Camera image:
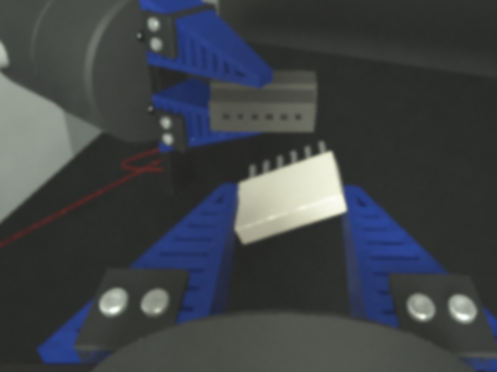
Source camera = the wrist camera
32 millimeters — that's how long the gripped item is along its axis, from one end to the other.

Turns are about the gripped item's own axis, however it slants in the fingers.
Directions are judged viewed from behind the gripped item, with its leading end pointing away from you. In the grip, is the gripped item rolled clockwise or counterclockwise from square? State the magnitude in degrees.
counterclockwise, 21.9°
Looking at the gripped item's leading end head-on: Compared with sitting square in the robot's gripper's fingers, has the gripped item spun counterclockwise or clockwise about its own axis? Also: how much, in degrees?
clockwise, 21.9°
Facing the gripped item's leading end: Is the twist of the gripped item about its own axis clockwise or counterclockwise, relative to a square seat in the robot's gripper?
clockwise
